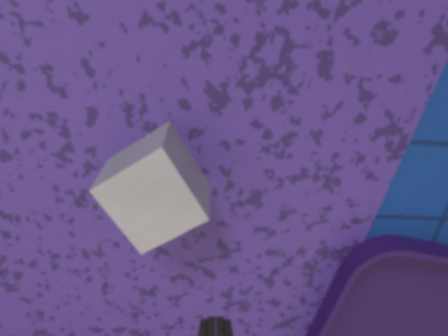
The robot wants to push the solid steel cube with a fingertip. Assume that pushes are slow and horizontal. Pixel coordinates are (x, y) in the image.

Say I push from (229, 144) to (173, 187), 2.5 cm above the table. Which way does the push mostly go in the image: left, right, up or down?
left

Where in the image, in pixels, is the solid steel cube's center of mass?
(155, 187)

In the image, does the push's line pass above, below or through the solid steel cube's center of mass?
Below it

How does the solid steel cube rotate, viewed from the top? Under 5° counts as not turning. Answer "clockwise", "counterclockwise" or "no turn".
clockwise
